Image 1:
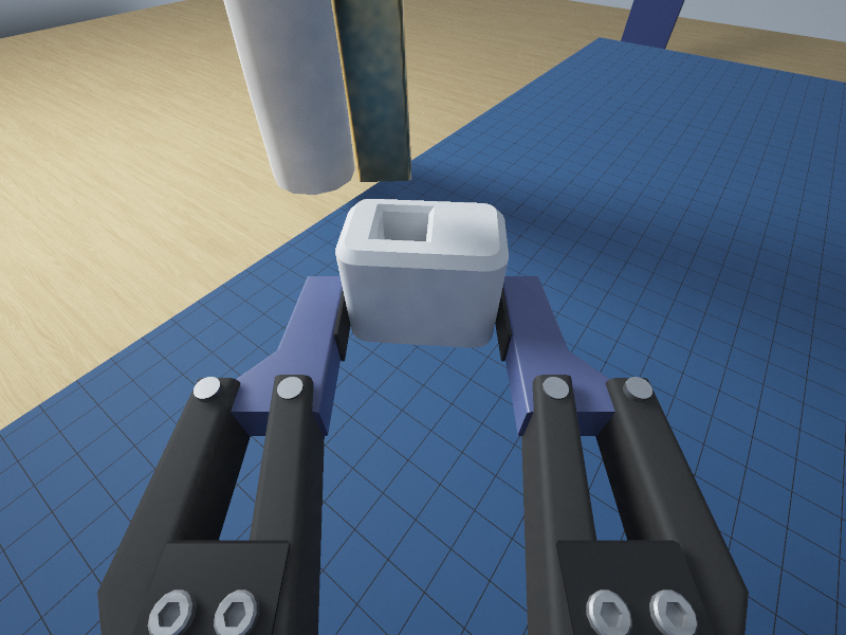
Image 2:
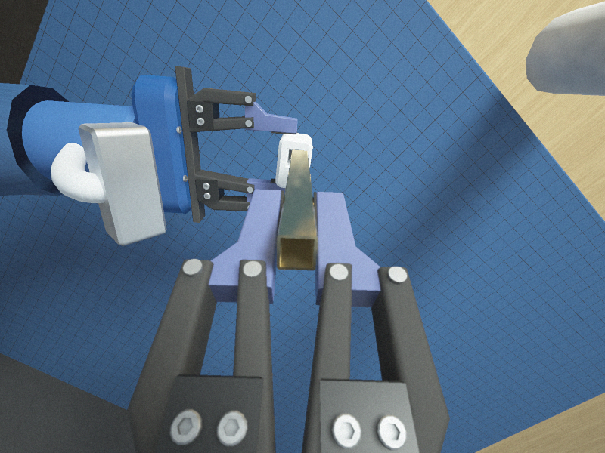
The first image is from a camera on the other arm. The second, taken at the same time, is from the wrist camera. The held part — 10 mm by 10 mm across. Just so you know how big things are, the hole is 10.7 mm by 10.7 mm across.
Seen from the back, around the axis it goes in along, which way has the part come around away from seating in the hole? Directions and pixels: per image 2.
Counterclockwise

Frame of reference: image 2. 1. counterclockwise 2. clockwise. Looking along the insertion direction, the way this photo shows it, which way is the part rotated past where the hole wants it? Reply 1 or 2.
1

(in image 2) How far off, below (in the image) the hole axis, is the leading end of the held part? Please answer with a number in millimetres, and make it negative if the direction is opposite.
-3

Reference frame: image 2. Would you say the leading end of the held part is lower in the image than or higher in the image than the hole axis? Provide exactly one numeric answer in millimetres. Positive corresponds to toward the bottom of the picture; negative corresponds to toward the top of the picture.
-3

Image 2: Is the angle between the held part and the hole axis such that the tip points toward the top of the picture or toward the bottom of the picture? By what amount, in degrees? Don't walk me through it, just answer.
Down, 1°

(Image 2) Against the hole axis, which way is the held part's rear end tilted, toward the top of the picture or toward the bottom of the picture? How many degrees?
Up, 1°

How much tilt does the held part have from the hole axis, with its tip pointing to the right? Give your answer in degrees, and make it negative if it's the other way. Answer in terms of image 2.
0
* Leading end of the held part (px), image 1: [385, 168]
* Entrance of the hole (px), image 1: [402, 221]
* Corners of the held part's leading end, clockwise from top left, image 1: [362, 157], [411, 156], [411, 180], [358, 182]
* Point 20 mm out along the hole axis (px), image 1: [398, 125]
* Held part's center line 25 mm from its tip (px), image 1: [370, 12]
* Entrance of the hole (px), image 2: [295, 158]
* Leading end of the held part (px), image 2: [299, 158]
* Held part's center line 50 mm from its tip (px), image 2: [299, 178]
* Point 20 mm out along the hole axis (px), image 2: [294, 166]
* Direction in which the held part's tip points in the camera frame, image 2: [0.00, -0.42, 0.91]
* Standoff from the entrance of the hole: 11 mm
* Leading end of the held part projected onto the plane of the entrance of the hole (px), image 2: [299, 154]
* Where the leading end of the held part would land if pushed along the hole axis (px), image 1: [389, 214]
